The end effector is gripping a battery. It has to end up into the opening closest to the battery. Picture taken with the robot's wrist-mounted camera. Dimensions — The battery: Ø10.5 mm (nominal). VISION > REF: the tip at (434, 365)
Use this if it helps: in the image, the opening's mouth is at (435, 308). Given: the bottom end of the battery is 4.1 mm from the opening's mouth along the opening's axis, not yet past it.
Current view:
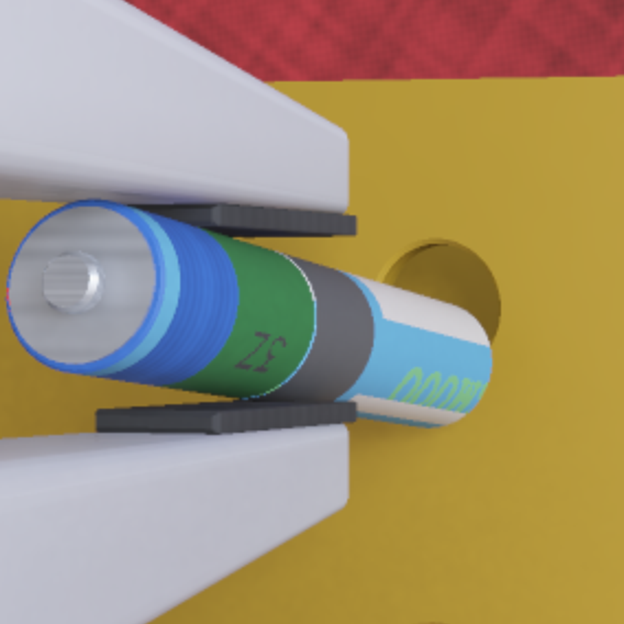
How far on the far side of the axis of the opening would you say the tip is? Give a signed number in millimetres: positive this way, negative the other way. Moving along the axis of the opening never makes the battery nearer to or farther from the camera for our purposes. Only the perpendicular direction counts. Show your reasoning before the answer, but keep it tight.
Tip at (434, 365), opening at (435, 308)
Gap along the axis ≈ 4.1 mm
Pushed straight in, it lands at (457, 364)
Its miss has a component of 21.5 px closer to the camera
Scale that way ≈ 10.94 px/mm
Offset = 21.5 / 10.94 = 2.0 mm
So: -2.0

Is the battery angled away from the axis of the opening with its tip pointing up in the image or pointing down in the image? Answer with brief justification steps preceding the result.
Tip at (434, 365)
30 mm back along its center line: (220, 316)
If it were straight, that would be at (218, 376)
The difference has a component of 60.3 px up in the image
At about 15.0 px/mm, that's 60.3 / 15.0 = 4.0 mm
Its tail end leans asin(4.0 / 30) = 8° that way, so its tip points down in the image
So: Down
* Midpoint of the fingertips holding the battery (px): (302, 318)
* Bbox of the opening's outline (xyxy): [375, 243, 495, 373]
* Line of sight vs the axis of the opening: 27 degrees
